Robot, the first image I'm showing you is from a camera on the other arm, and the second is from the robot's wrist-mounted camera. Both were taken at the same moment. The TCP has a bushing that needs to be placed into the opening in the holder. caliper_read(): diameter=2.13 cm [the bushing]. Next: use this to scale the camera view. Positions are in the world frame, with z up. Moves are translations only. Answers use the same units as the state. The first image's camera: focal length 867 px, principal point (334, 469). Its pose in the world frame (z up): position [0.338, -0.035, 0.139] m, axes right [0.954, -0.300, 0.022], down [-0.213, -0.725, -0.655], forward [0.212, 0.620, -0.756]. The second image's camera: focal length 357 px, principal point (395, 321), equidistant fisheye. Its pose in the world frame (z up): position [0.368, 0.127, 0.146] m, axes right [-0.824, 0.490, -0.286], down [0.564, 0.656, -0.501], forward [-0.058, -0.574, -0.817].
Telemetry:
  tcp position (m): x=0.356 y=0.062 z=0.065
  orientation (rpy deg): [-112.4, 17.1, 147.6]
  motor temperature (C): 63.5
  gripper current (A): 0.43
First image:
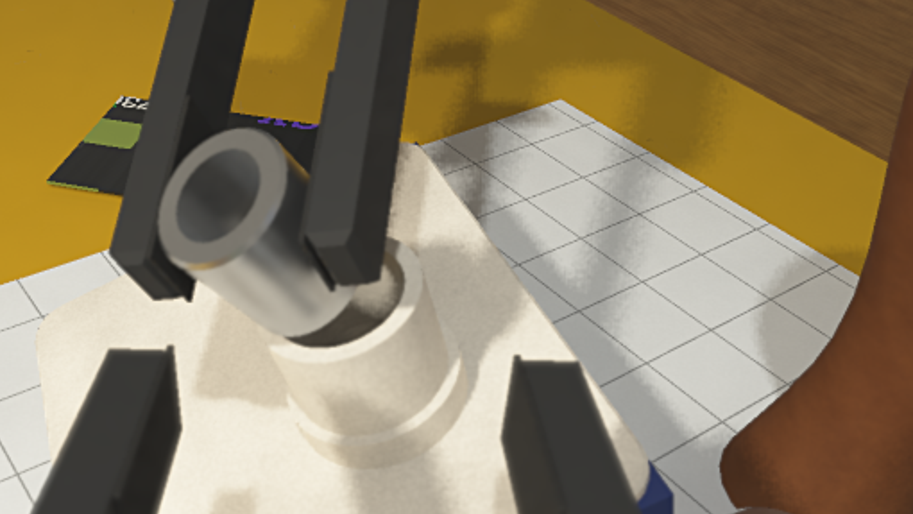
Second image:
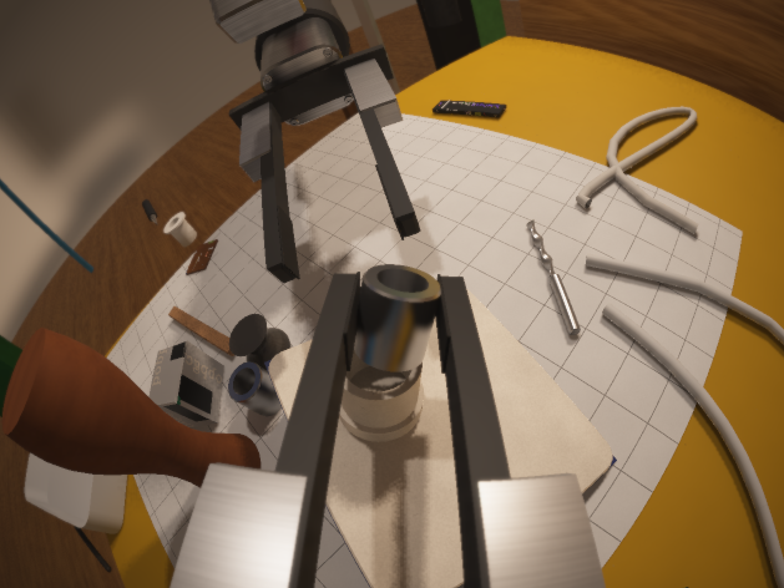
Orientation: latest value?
[-112.4, 17.1, 147.6]
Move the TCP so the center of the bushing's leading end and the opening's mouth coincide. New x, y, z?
x=0.361 y=0.061 z=0.061
